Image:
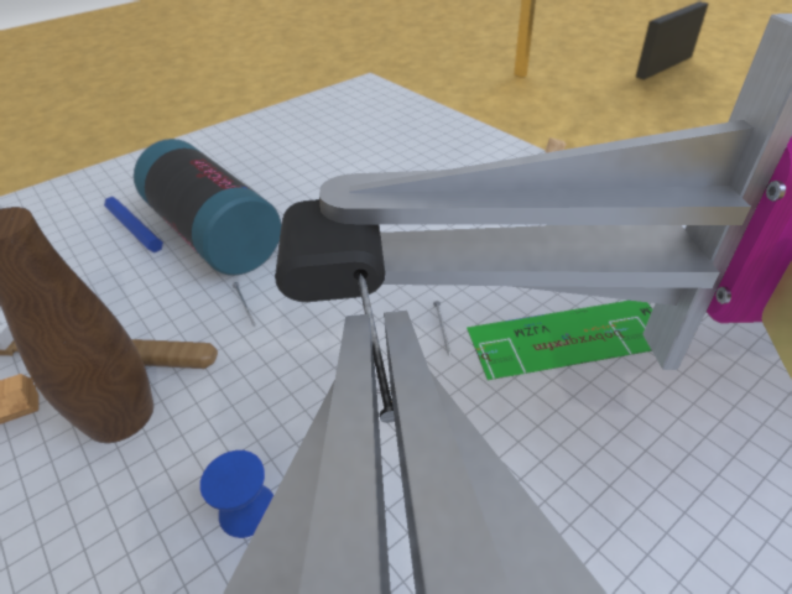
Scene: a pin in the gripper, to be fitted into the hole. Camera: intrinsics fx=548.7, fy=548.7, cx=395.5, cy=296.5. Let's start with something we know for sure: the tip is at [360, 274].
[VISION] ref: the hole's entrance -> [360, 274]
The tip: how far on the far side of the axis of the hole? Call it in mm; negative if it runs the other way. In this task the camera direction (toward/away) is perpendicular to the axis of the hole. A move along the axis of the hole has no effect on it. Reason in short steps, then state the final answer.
Tip at [360, 274], hole at [360, 274]
Gap along the axis ≈ 1.6 mm
Pushed straight in, it lands at [360, 270]
Its miss has a component of 4.3 px closer to the camera
Scale that way ≈ 3.24 px/mm
Offset = 4.3 / 3.24 = 1.3 mm
So: -1.3
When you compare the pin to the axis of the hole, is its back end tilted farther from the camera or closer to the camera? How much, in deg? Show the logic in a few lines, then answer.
Tip at [360, 274]
30 mm back along its center line: [381, 372]
If it were straight, that would be at [366, 364]
The difference has a component of 10.0 px farther from the camera
At about 3.37 px/mm, that's 10.0 / 3.37 = 3.0 mm
Its back end leans asin(3.0 / 30) = 6° that way, so its tip points closer to the camera
So: farther, 6 degrees
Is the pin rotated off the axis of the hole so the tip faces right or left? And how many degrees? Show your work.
Tip at [360, 274]
30 mm back along its center line: [381, 372]
If it were straight, that would be at [366, 364]
The difference has a component of 14.0 px right
At about 4.91 px/mm, that's 14.0 / 4.91 = 2.9 mm
Its back end leans asin(2.9 / 30) = 6° that way, so its tip points left
So: left, 6 degrees
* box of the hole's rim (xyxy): [353, 268, 367, 280]
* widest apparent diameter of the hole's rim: 15 px
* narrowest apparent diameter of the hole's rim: 12 px
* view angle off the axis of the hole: 37 degrees
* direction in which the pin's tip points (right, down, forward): [-0.19, -0.70, 0.69]
